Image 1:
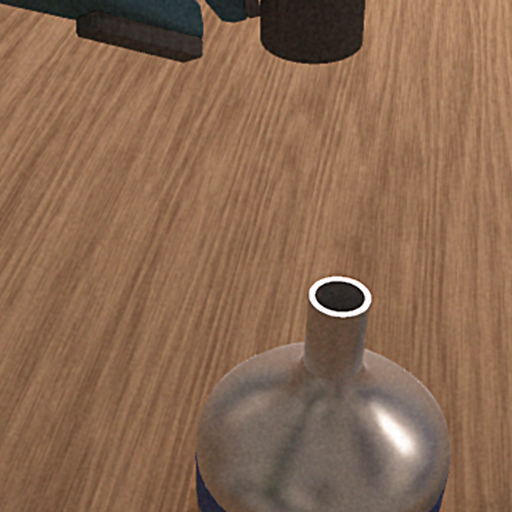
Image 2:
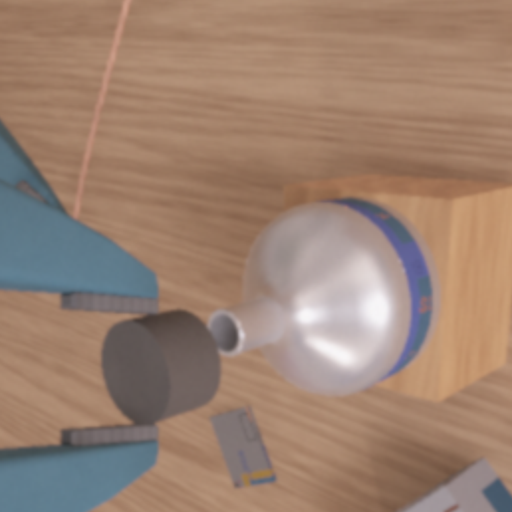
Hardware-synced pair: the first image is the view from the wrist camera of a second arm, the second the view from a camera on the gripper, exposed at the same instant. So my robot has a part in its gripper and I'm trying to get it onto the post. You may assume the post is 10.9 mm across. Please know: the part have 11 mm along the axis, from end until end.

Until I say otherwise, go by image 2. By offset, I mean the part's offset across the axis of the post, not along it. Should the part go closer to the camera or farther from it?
Farther
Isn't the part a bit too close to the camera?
Yes
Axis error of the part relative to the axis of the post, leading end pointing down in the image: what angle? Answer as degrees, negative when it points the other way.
2
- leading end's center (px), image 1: (311,41)
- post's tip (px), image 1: (340,296)
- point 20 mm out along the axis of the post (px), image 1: (351,198)
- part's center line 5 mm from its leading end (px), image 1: (312,12)
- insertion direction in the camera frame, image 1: [-0.07, 0.75, 0.65]
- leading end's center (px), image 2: (186,358)
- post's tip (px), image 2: (224,333)
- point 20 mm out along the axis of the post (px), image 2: (156,354)
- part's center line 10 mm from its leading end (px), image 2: (140,371)
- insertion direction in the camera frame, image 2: [0.67, -0.26, 0.70]
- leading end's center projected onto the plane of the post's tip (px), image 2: (311,316)
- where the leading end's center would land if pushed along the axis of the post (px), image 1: (299,212)
